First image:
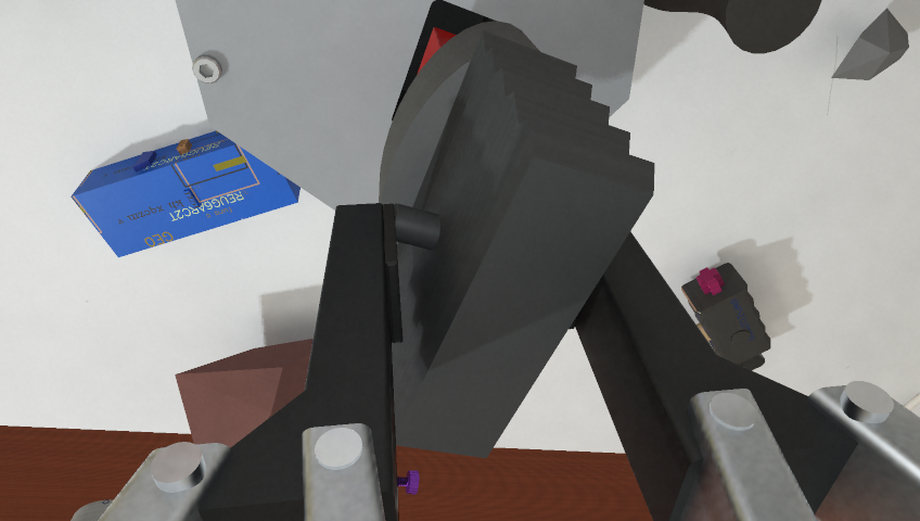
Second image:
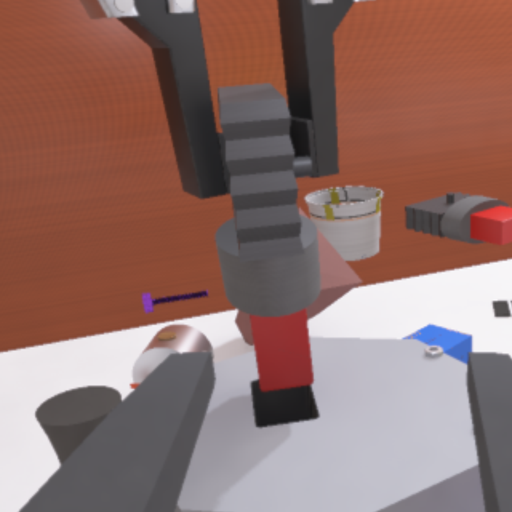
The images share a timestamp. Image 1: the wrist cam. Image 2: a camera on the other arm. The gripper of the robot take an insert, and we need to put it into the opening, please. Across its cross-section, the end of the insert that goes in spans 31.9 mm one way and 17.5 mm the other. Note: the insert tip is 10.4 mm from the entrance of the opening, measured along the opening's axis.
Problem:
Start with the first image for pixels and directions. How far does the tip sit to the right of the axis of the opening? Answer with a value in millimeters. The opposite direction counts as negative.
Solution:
-2.4
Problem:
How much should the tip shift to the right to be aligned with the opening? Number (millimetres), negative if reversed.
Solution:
2.4
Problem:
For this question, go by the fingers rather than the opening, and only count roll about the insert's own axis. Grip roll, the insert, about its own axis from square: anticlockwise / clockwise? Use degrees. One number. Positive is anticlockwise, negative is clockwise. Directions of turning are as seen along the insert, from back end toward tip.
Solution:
-21
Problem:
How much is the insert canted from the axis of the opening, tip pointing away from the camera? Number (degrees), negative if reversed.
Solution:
0
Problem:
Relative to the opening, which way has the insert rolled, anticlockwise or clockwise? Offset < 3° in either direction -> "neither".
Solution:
neither
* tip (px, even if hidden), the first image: (443, 97)
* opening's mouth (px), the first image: (447, 77)
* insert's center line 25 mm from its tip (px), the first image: (454, 139)
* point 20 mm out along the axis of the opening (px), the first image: (456, 106)
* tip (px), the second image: (283, 368)
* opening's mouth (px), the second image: (283, 398)
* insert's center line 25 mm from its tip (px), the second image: (274, 299)
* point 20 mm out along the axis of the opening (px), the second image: (276, 345)
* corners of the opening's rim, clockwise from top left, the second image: (249, 380), (307, 372), (320, 418), (255, 428)
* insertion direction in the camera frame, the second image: [0.06, 0.90, 0.44]
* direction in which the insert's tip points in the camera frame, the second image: [0.07, 0.90, 0.44]
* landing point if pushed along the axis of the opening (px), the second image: (286, 395)
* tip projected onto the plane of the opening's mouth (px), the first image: (440, 82)
